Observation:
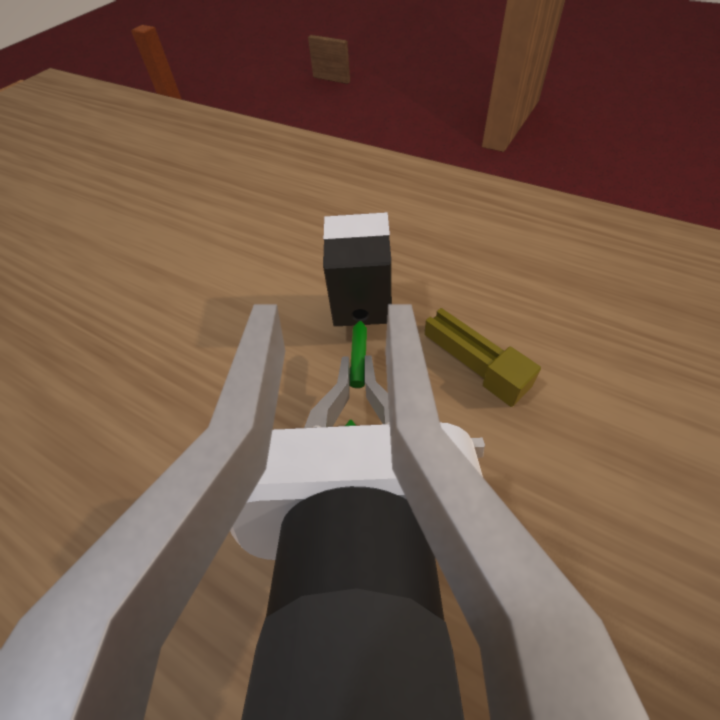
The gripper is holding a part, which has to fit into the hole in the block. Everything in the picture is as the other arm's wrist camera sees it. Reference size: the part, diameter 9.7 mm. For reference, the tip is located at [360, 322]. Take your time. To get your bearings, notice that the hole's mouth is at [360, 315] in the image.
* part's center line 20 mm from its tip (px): [359, 346]
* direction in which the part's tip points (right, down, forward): [0.04, -0.83, 0.56]
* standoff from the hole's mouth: 9.4 mm
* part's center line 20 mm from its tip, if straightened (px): [360, 345]
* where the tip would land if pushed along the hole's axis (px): [360, 311]

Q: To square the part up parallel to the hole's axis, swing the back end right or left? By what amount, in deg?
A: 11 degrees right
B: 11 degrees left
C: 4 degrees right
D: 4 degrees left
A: C

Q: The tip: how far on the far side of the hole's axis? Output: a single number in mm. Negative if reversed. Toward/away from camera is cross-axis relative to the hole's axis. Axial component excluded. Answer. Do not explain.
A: -3.6

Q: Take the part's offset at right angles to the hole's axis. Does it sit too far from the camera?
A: No.

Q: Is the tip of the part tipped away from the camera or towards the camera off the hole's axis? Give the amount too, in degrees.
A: towards, 2 degrees
